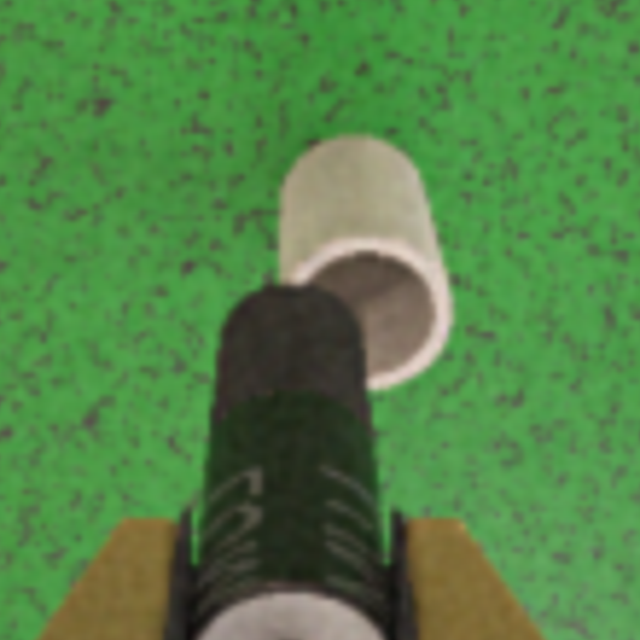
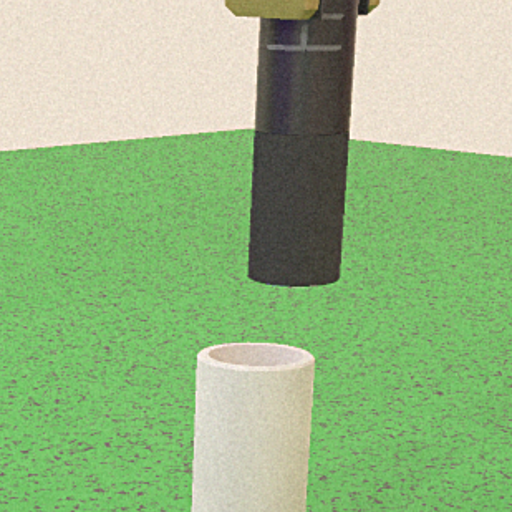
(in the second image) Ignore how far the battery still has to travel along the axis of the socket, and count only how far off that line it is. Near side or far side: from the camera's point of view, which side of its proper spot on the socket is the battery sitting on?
Far side
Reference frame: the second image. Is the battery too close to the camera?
No.
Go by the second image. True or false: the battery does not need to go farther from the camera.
True
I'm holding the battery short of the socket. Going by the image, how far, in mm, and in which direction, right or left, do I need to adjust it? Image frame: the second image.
5 mm, left
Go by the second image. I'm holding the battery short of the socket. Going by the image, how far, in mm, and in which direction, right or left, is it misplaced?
5 mm, right
